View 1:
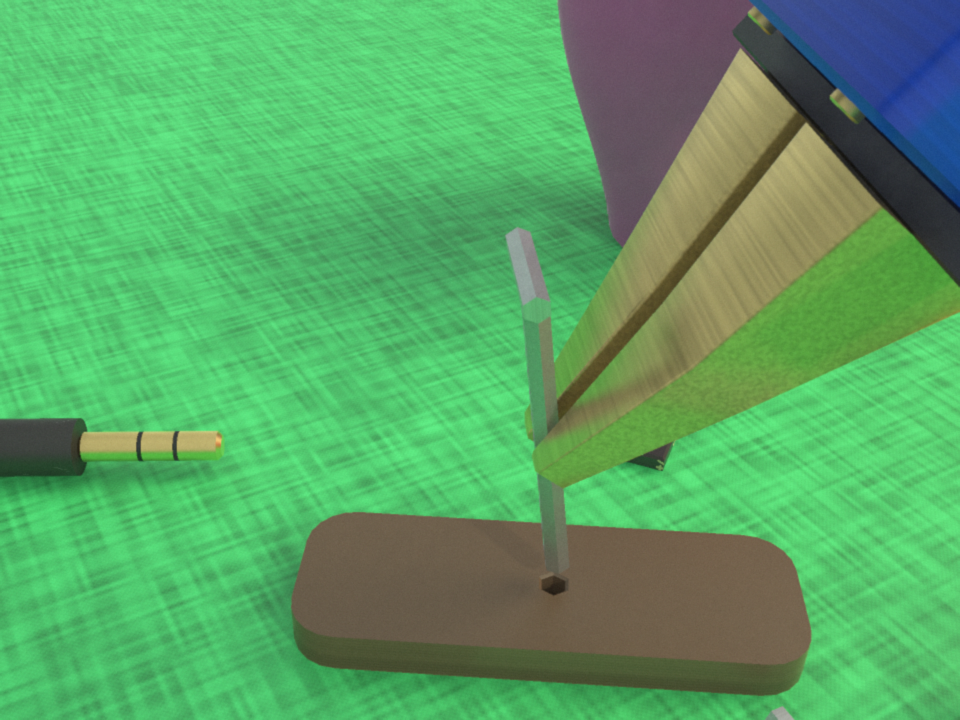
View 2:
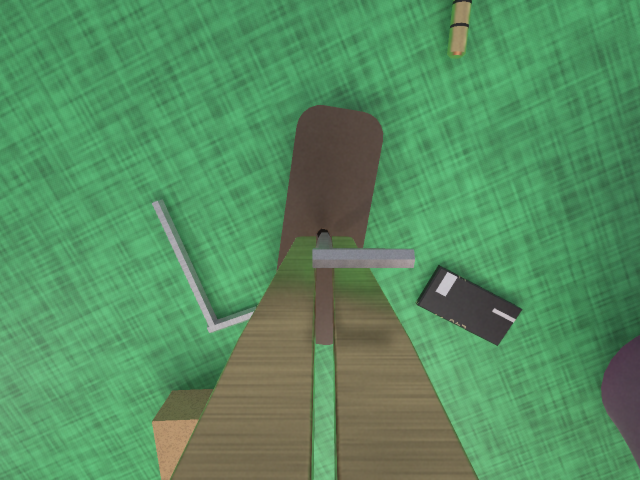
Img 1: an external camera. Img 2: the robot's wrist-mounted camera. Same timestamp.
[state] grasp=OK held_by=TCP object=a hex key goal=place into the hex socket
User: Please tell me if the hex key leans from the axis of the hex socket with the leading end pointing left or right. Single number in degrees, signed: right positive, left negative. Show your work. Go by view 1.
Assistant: Leading end at [557, 565]
50 mm back along its center line: [538, 339]
If it were straight, that would be at [578, 334]
The difference has a component of 39.3 px left
At about 6.42 px/mm, that's 39.3 / 6.42 = 6.1 mm
Its rear end leans asin(6.1 / 50) = 7° that way, so its leading end points right
=> 7

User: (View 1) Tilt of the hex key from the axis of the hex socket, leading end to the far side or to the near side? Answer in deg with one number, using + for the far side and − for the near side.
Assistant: 2

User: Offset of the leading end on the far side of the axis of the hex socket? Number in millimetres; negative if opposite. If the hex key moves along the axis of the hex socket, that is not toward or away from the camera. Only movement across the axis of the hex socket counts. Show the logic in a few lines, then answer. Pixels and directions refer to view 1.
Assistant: Leading end at [557, 565], hex socket at [553, 583]
Gap along the axis ≈ 4.1 mm
Pushed straight in, it lands at [555, 581]
Its miss has a component of 2.4 px to the far side
Scale that way ≈ 3.94 px/mm
Offset = 2.4 / 3.94 = 0.6 mm
=> 0.6

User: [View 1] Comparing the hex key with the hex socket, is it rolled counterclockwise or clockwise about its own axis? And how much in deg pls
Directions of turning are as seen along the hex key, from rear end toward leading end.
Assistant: 9° counterclockwise
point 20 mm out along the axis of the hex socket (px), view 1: [561, 501]
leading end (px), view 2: [324, 238]
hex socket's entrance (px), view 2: [323, 234]
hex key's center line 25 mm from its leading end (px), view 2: [324, 244]
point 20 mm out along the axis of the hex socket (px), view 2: [323, 246]
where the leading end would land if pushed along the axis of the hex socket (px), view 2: [324, 236]
